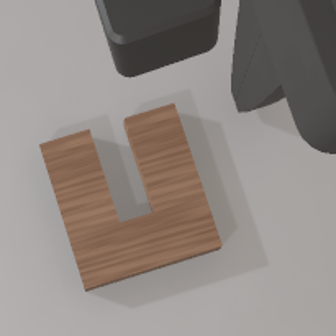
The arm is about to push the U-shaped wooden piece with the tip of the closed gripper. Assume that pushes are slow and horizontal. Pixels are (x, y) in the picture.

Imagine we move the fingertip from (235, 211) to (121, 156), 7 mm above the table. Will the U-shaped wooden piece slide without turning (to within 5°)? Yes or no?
No
